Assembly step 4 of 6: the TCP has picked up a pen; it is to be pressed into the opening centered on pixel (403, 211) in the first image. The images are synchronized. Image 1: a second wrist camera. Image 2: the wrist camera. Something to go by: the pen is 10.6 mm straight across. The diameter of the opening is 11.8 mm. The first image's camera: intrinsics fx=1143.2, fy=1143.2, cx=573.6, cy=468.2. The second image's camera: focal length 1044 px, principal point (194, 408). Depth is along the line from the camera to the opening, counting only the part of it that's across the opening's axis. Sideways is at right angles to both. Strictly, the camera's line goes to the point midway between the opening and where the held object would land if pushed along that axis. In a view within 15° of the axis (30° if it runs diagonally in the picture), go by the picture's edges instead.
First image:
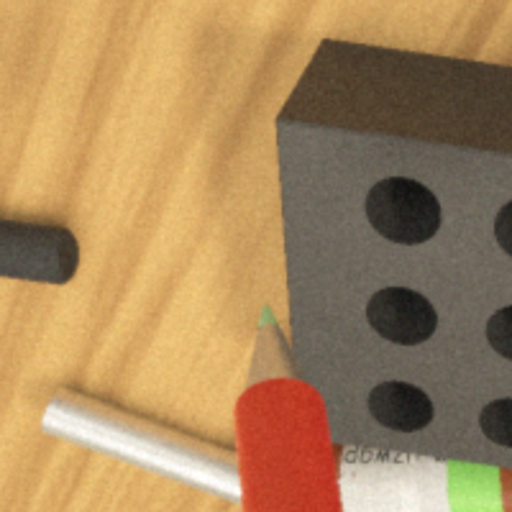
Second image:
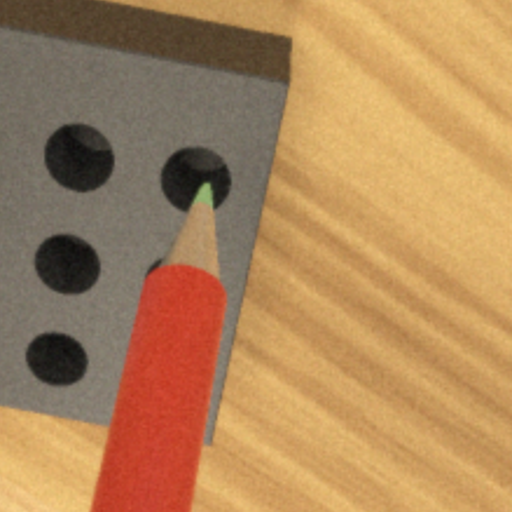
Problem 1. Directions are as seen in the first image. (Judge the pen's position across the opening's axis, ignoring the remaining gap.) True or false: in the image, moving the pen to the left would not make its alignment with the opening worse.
False

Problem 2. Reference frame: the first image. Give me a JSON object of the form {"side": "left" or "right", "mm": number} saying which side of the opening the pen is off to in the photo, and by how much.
{"side": "left", "mm": 12}

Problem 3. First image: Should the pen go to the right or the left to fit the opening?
It should go to the right.

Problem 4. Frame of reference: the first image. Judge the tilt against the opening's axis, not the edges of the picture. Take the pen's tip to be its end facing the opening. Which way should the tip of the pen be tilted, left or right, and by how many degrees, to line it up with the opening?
Right, 19 degrees
